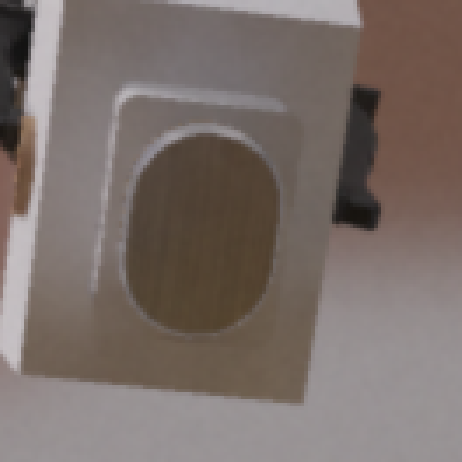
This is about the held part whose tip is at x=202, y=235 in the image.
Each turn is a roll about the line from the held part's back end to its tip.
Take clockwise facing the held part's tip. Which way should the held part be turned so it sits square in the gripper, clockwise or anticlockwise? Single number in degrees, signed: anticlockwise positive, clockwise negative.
-6

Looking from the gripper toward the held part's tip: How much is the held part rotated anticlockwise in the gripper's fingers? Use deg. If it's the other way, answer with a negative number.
-6

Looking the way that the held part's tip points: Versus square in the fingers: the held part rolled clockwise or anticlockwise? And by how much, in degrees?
6° clockwise
